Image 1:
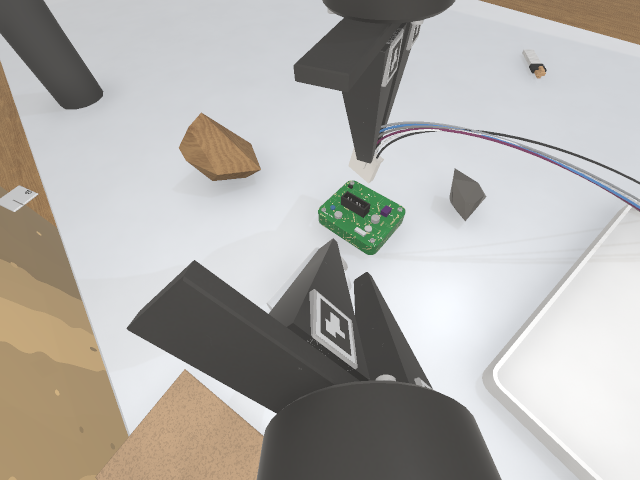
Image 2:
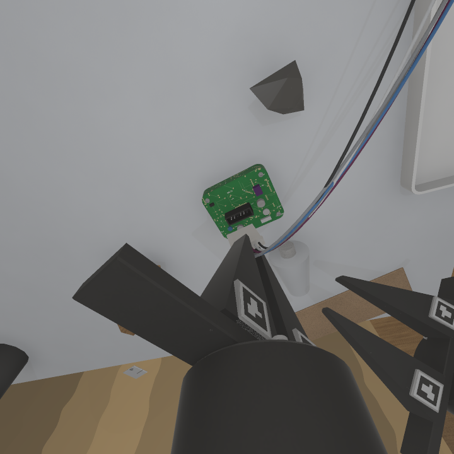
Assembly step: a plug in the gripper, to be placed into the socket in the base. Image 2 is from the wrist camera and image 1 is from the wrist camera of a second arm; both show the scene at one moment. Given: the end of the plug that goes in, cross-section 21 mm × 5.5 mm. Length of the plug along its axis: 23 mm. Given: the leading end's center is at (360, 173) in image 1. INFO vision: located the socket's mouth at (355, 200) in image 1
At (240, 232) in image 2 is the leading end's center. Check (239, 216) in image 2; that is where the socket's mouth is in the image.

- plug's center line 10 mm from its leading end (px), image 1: (364, 164)
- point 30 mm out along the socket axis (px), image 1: (358, 173)
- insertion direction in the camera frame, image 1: [0.04, 0.56, 0.83]
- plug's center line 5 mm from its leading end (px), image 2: (242, 235)
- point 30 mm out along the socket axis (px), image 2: (241, 235)
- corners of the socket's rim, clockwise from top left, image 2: (226, 219), (249, 208), (252, 214), (229, 224)
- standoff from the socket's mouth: 28.5 mm
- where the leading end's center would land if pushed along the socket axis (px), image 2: (238, 214)
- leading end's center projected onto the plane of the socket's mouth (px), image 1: (357, 199)

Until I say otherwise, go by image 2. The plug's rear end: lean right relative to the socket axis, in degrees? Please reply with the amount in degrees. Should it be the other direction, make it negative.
11

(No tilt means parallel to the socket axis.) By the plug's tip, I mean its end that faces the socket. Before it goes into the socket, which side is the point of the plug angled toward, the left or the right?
It's angled toward the left.

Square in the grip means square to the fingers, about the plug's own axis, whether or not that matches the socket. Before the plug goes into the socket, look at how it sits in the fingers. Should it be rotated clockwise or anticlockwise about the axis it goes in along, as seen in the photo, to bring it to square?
It should be rotated anticlockwise.

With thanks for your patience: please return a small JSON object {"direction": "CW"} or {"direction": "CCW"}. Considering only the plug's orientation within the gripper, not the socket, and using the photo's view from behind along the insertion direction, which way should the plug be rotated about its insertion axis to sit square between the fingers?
{"direction": "CCW"}

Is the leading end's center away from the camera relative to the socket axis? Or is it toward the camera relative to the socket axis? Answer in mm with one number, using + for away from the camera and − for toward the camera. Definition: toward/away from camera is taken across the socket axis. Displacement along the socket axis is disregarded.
-2.4

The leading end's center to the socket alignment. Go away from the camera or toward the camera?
away

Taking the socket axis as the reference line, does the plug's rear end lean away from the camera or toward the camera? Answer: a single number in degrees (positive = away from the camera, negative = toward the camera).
-4

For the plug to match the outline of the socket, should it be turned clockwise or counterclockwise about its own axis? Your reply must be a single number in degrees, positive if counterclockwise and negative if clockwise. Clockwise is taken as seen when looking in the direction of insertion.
5

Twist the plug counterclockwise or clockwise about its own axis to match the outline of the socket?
counterclockwise
